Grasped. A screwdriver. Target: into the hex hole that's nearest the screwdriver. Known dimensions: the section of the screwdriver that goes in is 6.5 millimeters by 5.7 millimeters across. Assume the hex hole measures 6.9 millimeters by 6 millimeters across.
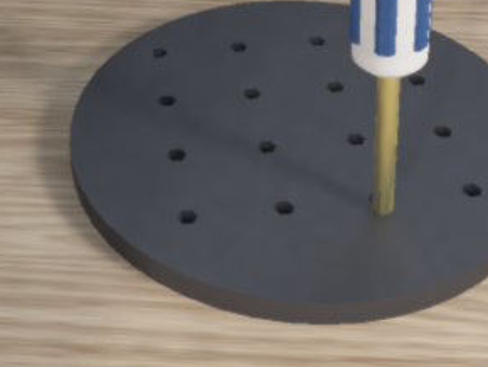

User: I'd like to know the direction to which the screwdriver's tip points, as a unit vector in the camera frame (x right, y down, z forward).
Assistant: [0.05, 0.85, 0.53]

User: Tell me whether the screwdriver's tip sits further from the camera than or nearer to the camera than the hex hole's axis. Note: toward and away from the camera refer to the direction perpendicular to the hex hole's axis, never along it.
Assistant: Nearer

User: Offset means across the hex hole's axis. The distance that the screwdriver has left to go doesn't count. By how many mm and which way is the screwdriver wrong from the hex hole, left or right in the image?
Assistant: 1.6 mm right

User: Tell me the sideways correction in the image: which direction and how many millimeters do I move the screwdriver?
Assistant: Left, 1.6 mm

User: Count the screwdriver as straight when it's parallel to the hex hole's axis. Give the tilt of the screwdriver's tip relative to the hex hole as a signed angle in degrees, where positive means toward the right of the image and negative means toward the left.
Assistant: +3.1°

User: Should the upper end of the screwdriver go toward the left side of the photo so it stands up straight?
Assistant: No

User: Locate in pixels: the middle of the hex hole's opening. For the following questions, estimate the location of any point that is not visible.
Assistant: (378, 198)

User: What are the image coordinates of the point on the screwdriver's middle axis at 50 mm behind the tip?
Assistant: (388, 80)

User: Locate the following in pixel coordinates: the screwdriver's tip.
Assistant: (382, 208)

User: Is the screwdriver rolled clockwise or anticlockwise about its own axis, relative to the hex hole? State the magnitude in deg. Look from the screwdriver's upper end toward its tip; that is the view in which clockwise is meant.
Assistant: Unclear from this view: somewhere between 11.0° clockwise and 17.0° anticlockwise. A closer look or another angle would help.

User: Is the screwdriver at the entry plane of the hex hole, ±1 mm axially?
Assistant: Yes

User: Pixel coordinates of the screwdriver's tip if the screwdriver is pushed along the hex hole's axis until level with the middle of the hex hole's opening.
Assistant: (382, 209)

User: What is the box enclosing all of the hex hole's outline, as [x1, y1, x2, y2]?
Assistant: [368, 192, 389, 205]

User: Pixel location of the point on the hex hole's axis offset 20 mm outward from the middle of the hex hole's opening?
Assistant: (384, 150)
